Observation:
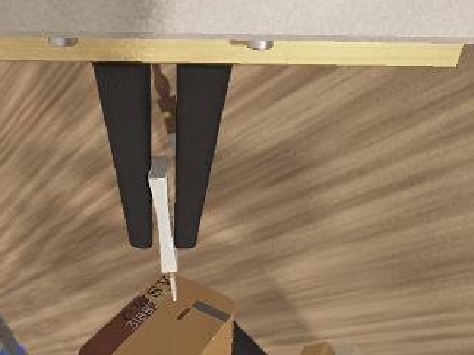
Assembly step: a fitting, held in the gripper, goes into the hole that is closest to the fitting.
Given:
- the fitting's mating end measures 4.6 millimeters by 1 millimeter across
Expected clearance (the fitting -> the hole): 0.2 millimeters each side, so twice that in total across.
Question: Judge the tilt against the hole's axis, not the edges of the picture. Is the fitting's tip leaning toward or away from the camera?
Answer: It's leaning away from the camera.
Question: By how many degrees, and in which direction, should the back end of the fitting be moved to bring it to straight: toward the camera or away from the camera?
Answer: 3°, away from the camera
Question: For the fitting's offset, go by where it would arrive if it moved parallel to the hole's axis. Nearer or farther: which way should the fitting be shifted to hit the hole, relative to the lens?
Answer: Nearer
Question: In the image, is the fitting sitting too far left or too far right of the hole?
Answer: Left
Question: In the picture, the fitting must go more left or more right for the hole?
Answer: More right
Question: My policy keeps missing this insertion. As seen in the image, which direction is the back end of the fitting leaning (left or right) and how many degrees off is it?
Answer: Left, 3 degrees
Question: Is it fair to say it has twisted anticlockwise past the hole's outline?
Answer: Yes
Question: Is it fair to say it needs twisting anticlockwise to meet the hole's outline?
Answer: No
